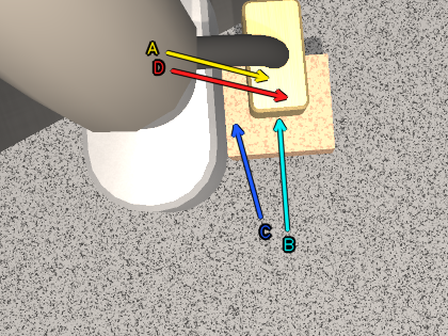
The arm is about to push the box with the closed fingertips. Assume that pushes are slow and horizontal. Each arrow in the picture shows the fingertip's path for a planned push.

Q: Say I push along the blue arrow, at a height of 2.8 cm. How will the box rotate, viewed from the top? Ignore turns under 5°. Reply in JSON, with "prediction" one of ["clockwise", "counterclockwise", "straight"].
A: {"prediction": "clockwise"}

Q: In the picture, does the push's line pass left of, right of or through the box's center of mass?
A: Left of it

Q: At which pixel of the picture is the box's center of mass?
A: (278, 109)

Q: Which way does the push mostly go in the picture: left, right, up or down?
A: up

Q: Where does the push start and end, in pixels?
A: From (260, 217) to (235, 126)
